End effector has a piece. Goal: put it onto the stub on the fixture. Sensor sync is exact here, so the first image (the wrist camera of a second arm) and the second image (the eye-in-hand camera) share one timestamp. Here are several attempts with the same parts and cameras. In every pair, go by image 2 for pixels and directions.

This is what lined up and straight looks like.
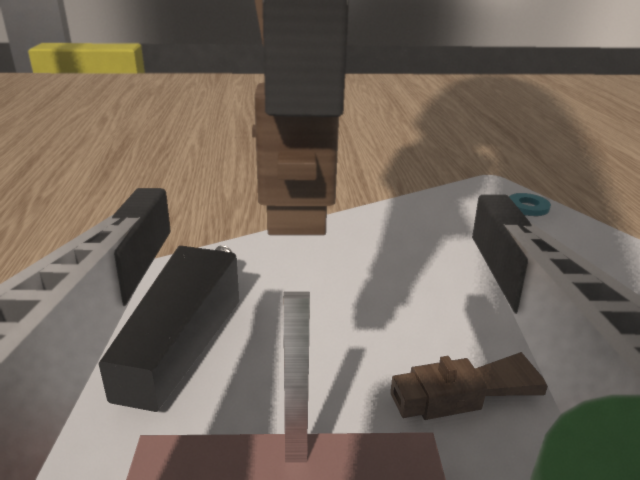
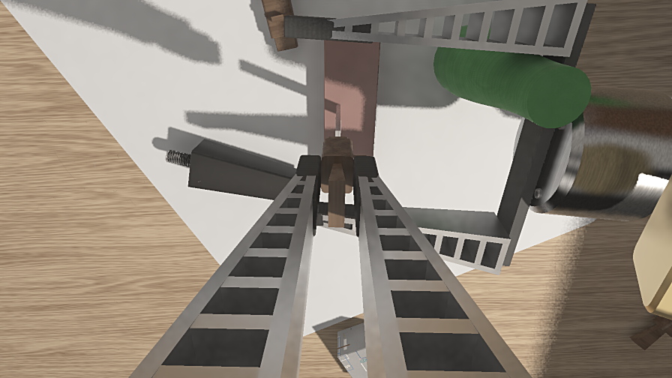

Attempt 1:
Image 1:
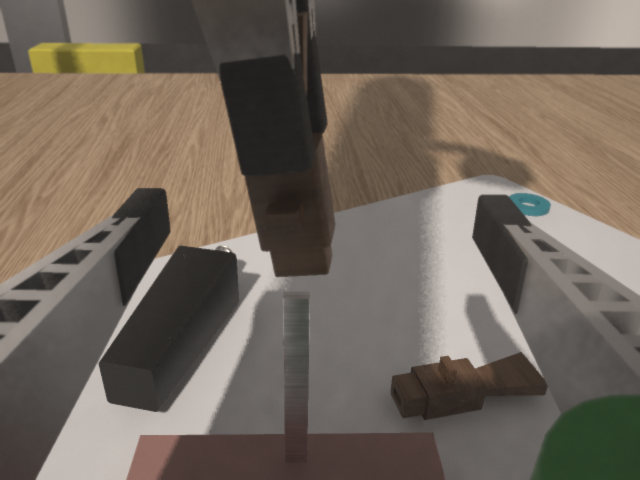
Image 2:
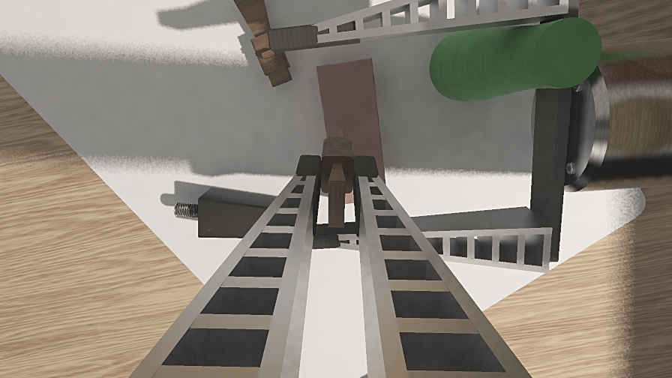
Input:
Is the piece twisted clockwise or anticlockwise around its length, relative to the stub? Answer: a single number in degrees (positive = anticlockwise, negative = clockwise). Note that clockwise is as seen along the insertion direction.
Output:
-9
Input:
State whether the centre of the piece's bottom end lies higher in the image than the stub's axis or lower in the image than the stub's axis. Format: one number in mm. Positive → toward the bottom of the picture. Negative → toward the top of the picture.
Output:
-2
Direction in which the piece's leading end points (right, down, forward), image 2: [0.01, -0.44, 0.90]

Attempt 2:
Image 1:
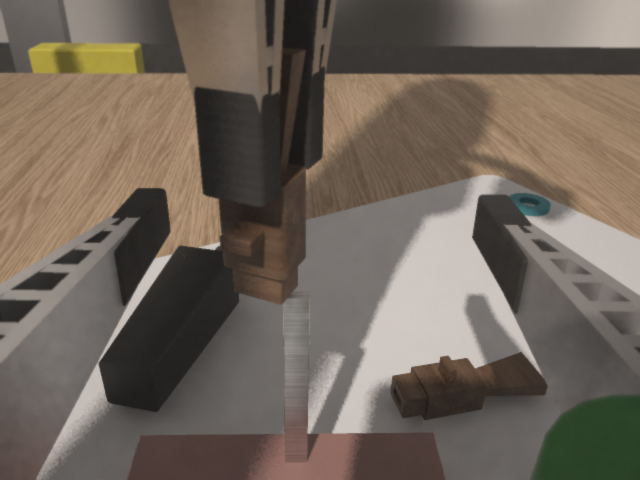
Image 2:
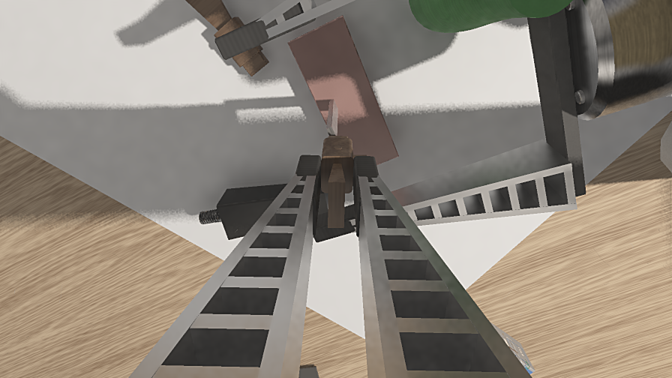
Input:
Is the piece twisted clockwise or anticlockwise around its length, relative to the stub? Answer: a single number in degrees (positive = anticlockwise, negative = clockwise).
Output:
-25
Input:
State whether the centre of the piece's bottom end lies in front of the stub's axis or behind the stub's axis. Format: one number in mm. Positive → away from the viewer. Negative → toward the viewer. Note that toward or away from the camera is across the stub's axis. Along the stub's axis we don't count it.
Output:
+7
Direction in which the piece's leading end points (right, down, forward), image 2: [0.01, -0.45, 0.89]

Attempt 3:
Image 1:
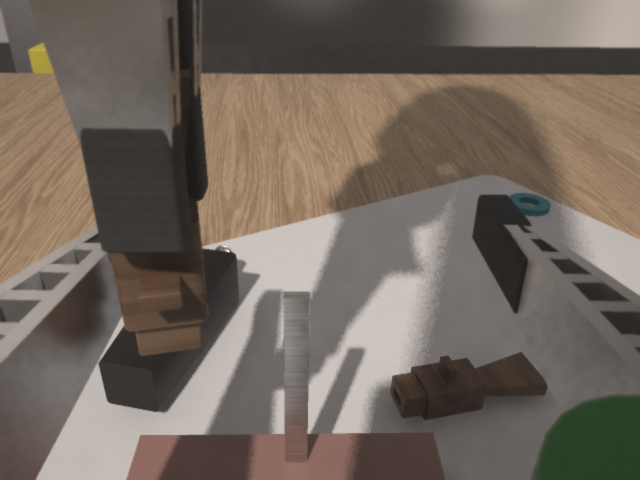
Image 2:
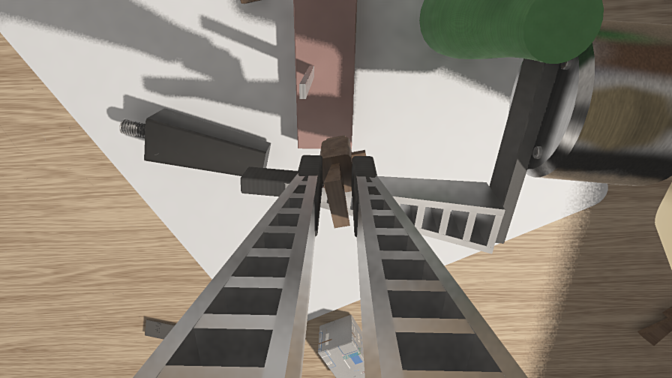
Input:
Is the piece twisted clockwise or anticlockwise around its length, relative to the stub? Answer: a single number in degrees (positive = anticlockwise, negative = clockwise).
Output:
+12
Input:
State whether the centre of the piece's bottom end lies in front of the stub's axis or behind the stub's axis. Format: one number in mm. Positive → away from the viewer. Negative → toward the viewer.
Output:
+24
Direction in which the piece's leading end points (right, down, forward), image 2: [0.01, -0.44, 0.90]

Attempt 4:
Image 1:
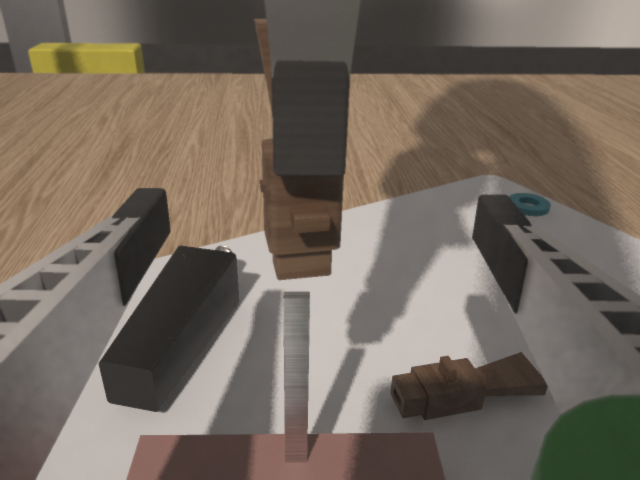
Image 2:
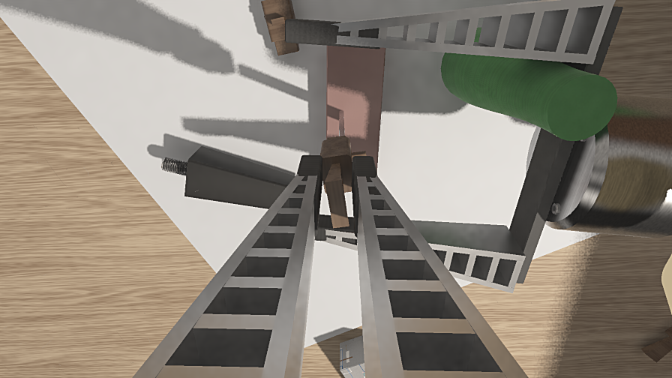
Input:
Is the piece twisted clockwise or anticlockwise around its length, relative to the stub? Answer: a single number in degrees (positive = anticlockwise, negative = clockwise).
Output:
+10
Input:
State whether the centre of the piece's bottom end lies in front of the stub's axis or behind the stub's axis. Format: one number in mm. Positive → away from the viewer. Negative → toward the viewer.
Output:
-1
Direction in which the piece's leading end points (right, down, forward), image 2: [0.01, -0.44, 0.90]
